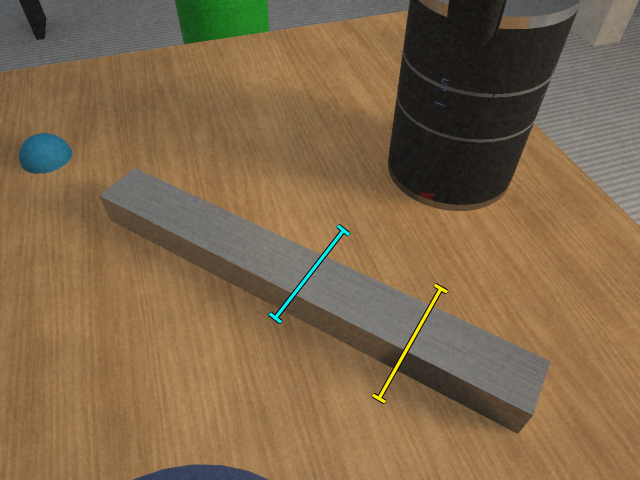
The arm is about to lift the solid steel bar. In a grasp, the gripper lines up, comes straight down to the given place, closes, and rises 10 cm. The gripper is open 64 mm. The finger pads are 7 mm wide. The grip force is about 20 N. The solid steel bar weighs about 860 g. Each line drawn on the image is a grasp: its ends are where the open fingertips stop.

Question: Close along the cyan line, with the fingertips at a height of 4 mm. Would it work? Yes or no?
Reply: Yes
